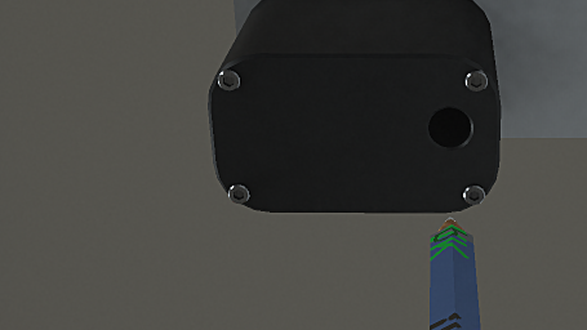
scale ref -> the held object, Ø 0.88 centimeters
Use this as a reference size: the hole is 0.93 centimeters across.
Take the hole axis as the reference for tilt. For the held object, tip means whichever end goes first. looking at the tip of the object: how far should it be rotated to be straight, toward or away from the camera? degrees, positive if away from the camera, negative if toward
-2.7°
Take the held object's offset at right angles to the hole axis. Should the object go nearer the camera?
Yes
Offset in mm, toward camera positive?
-3 mm
